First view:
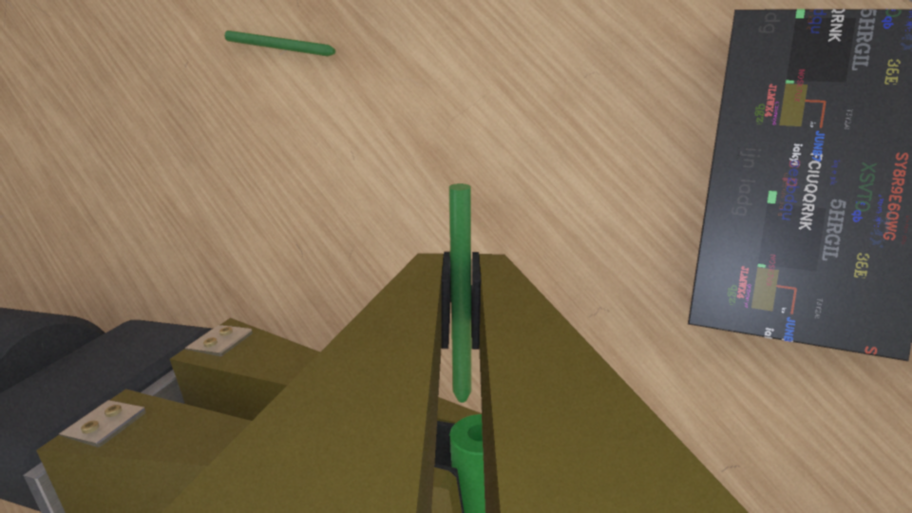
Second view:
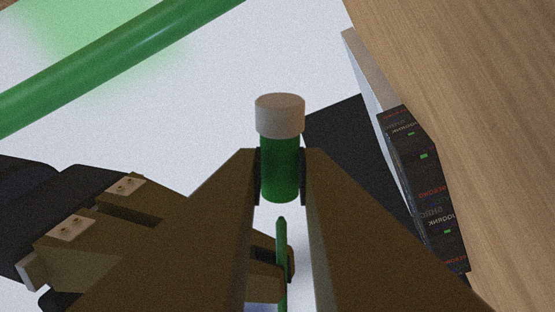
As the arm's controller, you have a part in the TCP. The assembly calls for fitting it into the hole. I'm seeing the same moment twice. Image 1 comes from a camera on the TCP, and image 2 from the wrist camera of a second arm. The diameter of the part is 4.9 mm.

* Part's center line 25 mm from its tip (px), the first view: (461, 314)
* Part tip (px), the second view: (281, 217)
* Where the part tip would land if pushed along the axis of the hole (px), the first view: (463, 427)
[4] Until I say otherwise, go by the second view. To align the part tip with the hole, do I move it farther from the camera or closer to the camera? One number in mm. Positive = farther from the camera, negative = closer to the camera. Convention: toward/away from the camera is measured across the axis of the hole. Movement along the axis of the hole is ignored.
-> 5.0
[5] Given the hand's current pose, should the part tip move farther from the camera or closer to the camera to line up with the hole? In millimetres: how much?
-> 5.0 mm farther
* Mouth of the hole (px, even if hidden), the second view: (279, 193)
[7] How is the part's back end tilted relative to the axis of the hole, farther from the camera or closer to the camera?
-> Farther
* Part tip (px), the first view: (462, 399)
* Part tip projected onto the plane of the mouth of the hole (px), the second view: (281, 200)
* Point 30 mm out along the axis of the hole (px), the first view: (477, 333)
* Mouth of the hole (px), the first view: (480, 432)
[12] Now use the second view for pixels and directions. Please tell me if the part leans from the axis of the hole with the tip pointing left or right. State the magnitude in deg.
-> 1° left
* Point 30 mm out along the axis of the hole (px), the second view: (280, 249)
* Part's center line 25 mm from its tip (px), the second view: (281, 262)
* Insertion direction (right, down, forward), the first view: [0.04, 0.91, 0.41]
